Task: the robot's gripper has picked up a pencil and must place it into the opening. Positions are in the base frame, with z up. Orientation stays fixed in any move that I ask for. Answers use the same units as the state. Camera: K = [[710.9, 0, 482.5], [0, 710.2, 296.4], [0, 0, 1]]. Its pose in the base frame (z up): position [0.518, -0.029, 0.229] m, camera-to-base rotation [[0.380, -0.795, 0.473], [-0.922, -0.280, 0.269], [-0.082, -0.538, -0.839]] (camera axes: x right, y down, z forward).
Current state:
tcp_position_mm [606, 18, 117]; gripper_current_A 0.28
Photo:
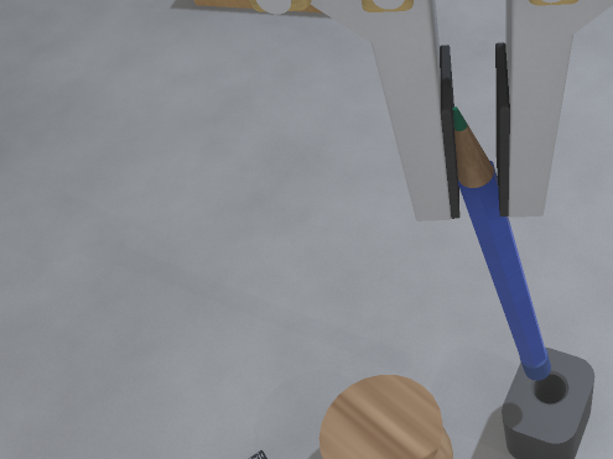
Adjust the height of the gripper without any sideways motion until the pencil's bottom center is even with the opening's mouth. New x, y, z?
[606, 18, 99]

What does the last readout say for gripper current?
0.28 A
